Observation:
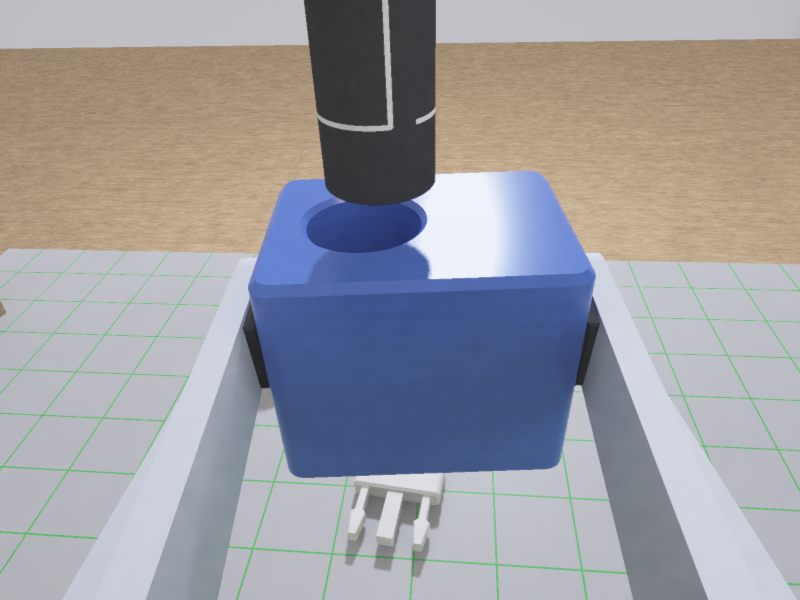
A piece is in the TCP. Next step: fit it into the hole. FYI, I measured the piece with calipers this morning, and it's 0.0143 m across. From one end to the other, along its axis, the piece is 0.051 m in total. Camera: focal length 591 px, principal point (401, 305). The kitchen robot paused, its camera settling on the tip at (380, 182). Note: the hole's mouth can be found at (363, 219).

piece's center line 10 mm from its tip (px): (376, 105)
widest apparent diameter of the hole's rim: 117 px
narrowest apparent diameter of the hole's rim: 55 px
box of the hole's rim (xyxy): [305, 194, 421, 249]
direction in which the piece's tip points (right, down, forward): [0.03, 0.81, 0.59]
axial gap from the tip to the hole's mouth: 0.6 cm
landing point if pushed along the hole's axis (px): (382, 224)
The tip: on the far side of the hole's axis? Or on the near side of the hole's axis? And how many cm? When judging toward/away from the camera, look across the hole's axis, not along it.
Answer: near side, 0.2 cm
